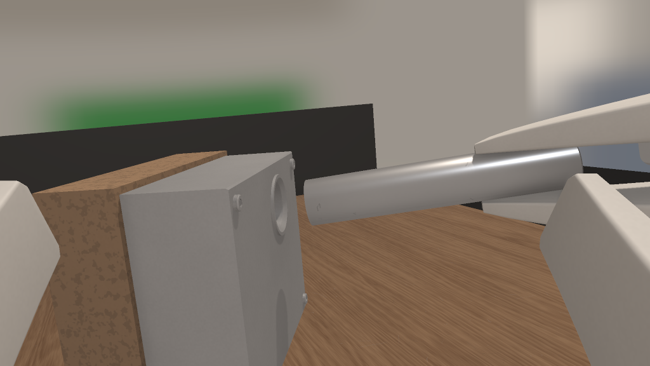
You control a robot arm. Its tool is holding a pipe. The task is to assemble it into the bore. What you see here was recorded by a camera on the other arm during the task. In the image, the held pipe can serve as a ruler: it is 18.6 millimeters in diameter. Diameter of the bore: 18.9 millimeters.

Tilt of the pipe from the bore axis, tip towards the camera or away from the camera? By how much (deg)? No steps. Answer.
2° away
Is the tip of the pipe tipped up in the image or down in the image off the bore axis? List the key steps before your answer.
Tip at (309, 202)
50 mm back along its center line: (435, 183)
If it were straight, that would be at (436, 195)
The difference has a component of 12.4 px up in the image
At about 2.58 px/mm, that's 12.4 / 2.58 = 4.8 mm
Its rear end leans asin(4.8 / 50) = 6° that way, so its tip points down in the image
Answer: down
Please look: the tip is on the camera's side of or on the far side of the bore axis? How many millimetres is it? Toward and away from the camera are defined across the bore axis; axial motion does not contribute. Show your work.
Tip at (309, 202), bore at (281, 204)
Gap along the axis ≈ 11.5 mm
Pushed straight in, it lands at (281, 204)
Its miss has a component of 0.6 px away from the camera
Scale that way ≈ 0.57 px/mm
Offset = 0.6 / 0.57 = 1.1 mm
Answer: 1.1 mm to the far side
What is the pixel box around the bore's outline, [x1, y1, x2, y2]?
[275, 181, 286, 227]
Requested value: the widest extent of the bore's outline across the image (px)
46
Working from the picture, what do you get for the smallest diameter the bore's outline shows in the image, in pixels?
11
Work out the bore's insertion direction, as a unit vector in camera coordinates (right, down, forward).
[-0.99, 0.06, 0.14]
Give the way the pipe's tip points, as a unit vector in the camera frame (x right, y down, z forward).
[-0.97, 0.15, 0.16]
